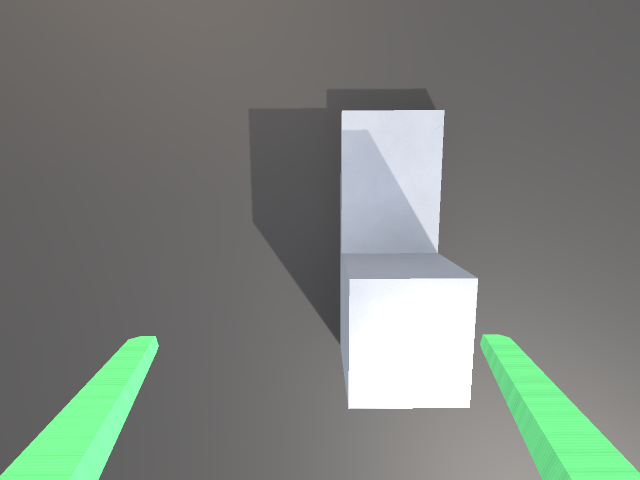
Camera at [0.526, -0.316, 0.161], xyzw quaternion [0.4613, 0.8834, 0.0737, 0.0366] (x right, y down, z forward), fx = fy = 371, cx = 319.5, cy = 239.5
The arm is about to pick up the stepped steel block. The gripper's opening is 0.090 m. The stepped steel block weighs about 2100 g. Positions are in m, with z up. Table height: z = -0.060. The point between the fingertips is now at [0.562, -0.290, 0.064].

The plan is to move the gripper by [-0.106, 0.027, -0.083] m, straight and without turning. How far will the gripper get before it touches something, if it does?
All the way

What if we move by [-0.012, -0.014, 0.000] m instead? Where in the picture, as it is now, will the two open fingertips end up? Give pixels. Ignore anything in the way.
[135, 279] and [469, 278]

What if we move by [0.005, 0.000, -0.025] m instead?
[180, 321] and [440, 320]

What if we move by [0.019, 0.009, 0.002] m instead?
[146, 413] and [466, 411]

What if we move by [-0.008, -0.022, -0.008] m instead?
[118, 267] and [427, 266]

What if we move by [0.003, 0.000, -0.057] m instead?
[209, 289] and [419, 288]

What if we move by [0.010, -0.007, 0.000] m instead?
[116, 353] and [438, 352]
